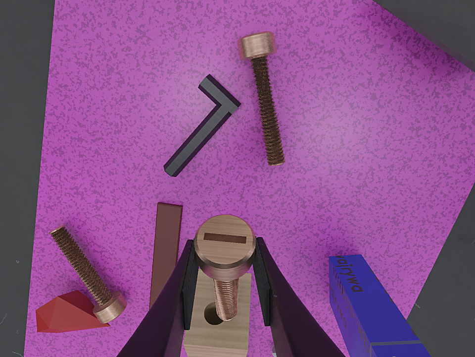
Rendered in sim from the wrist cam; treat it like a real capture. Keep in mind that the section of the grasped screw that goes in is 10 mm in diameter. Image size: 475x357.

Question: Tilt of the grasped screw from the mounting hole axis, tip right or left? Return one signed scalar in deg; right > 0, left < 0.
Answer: +1
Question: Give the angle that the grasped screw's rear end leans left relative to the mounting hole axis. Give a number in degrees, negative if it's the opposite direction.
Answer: +1
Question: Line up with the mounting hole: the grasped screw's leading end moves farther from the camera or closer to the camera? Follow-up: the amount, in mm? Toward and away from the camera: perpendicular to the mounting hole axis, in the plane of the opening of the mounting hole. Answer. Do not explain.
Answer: closer, 0.6 mm
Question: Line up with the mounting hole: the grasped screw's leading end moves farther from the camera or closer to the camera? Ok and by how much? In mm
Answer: closer, 0.6 mm
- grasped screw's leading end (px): x=226, y=310
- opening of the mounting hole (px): x=215, y=313
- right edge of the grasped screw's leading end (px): x=237, y=310
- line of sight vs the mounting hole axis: 17°
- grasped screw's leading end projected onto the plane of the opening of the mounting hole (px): x=226, y=311
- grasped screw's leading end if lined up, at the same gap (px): x=215, y=311
